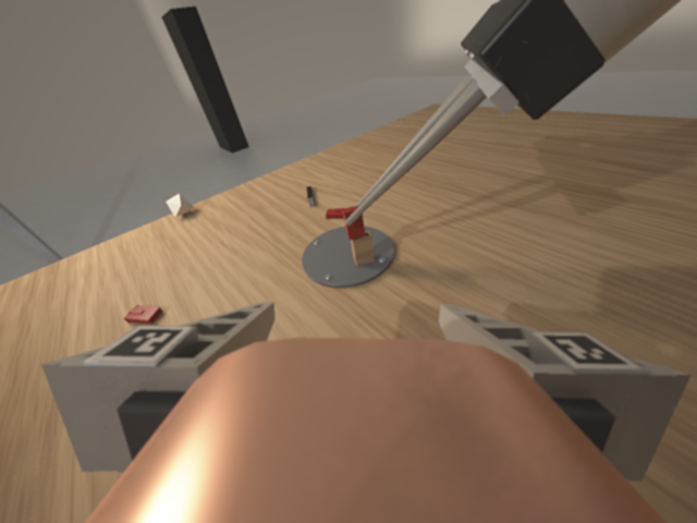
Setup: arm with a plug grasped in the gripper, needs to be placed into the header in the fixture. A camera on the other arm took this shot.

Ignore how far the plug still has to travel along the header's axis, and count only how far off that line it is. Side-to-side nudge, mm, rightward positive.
3.8 mm
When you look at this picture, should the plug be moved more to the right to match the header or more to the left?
right
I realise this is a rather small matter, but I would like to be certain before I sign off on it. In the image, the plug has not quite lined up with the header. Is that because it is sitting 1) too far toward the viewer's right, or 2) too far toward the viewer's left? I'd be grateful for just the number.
2
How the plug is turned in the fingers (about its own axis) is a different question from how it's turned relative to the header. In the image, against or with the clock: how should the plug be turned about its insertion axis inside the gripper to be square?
with the clock
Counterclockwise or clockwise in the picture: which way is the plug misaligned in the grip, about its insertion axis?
counterclockwise
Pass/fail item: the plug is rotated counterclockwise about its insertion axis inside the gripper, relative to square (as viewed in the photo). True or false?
True
